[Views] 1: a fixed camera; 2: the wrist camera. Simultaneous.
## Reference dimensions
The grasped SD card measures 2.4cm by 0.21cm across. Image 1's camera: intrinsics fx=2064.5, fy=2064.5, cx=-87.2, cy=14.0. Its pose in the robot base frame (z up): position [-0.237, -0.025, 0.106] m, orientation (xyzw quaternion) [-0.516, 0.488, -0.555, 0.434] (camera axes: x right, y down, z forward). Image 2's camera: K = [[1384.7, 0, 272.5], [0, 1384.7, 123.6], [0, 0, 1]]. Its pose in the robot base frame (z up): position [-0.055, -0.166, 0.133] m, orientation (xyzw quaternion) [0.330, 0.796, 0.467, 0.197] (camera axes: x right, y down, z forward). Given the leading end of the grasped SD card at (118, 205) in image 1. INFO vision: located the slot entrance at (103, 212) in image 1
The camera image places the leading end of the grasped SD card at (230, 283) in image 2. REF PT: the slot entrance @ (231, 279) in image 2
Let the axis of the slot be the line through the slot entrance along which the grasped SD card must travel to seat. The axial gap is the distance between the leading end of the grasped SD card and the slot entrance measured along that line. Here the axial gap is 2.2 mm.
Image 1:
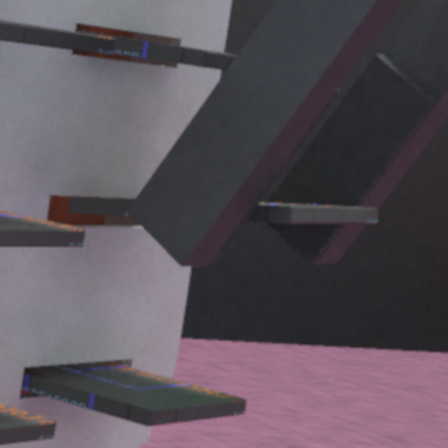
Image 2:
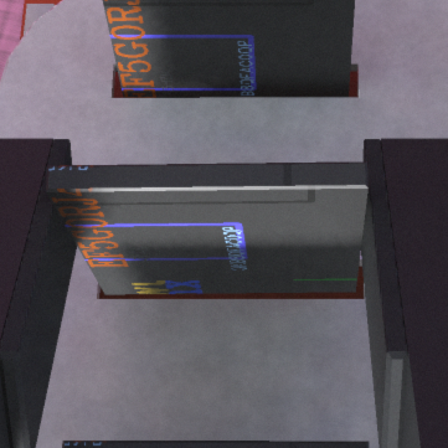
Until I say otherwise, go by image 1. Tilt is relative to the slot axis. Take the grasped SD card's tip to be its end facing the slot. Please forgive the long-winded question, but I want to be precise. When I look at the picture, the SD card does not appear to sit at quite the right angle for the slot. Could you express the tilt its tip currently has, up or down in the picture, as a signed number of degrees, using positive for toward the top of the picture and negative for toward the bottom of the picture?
-8°

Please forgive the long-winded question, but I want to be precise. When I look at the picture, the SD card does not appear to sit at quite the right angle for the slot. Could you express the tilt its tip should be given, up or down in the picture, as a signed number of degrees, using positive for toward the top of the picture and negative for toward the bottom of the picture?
+8°

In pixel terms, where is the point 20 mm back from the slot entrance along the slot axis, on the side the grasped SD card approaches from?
(231, 240)

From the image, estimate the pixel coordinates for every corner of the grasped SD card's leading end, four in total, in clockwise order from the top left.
(68, 196), (164, 198), (164, 213), (68, 212)

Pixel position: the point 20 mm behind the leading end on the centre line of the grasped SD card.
(250, 211)

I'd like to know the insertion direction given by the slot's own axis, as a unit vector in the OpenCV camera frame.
[-0.77, -0.12, 0.63]

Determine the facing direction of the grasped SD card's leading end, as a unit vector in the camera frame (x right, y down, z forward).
[-0.79, 0.02, 0.61]

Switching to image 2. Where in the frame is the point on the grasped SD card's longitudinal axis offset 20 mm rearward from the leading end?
(216, 222)

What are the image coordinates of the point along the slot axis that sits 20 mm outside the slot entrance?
(221, 188)

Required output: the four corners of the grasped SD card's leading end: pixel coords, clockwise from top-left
(106, 273), (355, 271), (355, 292), (105, 295)

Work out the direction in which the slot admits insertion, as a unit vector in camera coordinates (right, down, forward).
[0.01, 0.49, 0.87]

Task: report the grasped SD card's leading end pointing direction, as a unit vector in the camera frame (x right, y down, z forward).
[0.03, 0.36, 0.93]

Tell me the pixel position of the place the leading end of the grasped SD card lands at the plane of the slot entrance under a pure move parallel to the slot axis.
(231, 291)

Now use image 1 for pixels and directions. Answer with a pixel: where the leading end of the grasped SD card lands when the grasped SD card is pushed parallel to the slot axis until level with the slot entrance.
(104, 202)
